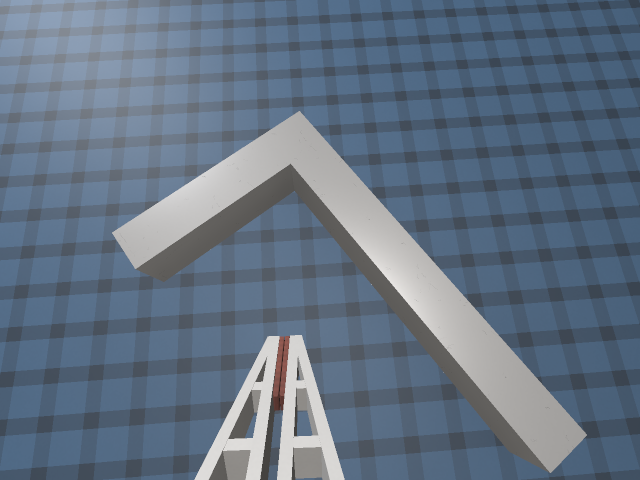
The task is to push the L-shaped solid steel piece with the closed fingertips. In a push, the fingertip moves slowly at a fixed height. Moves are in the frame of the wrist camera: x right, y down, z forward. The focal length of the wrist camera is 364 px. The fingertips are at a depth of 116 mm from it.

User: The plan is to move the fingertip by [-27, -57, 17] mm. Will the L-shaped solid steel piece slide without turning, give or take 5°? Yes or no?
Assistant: No

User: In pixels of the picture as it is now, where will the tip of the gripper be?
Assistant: [215, 174]

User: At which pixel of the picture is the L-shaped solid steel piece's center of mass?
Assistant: [339, 252]

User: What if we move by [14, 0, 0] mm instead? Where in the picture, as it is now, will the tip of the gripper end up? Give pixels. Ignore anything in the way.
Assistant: [328, 342]
